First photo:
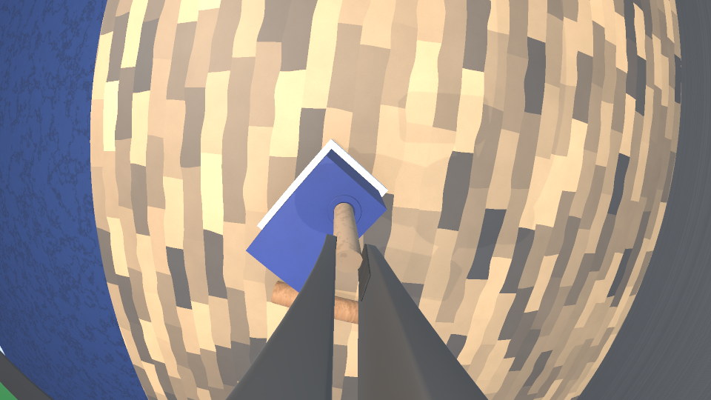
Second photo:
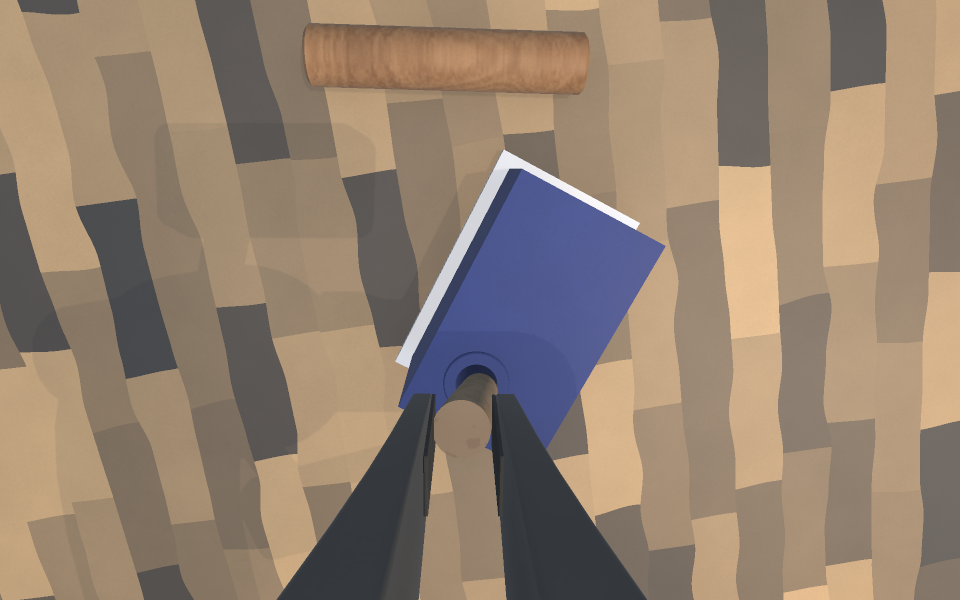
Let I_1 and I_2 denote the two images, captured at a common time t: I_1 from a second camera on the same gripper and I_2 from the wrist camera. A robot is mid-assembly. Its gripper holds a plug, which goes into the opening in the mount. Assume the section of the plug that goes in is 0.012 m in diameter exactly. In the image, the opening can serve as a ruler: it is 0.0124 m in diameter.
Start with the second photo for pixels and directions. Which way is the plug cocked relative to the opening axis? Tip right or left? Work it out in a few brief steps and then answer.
Tip at (479, 391)
30 mm back along its center line: (468, 413)
If it were straight, that would be at (482, 437)
The difference has a component of 12.0 px left
At about 4.13 px/mm, that's 12.0 / 4.13 = 2.9 mm
Its rear end leans asin(2.9 / 30) = 6° that way, so its tip points right
Answer: Right
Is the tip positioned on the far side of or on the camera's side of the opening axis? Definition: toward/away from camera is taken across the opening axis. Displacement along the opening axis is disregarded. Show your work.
The second photo: tip at (479, 391), opening at (476, 384)
The first photo: tip at (343, 211), opening at (344, 212)
Let g be the gap along the axis, d the offset away from the second photo's camera, and s the offset to the right in the second photo
s ≈ 0.7 mm
In the second photo it looks 2.1 mm out along the axis: 0.35 g + 0.94 d - 0.01 s = 2.1
In the first photo it looks -0.5 mm out along the axis: 0.29 g - 0.95 d - 0.15 s = -0.5
Solving: g = 2.7 mm, d = 1.2 mm
Answer: Far side
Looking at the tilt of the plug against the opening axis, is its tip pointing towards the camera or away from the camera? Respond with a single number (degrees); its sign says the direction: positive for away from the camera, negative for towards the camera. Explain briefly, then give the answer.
Tip at (479, 391)
30 mm back along its center line: (468, 413)
If it were straight, that would be at (482, 437)
The difference has a component of 22.7 px towards the camera
At about 3.83 px/mm, that's 22.7 / 3.83 = 5.9 mm
Its rear end leans asin(5.9 / 30) = 11° that way, so its tip points away from the camera
Answer: 11
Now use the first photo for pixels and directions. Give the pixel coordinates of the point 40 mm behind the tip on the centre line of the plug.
(347, 254)
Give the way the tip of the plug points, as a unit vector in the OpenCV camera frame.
[-0.07, -0.43, 0.90]
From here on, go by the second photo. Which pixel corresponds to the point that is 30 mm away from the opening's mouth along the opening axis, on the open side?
(478, 427)
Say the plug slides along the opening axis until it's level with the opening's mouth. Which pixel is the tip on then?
(479, 388)
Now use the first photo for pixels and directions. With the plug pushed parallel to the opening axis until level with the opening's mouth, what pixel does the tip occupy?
(343, 209)
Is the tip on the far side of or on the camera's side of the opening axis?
Camera's side
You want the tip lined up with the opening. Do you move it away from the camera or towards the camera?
Away
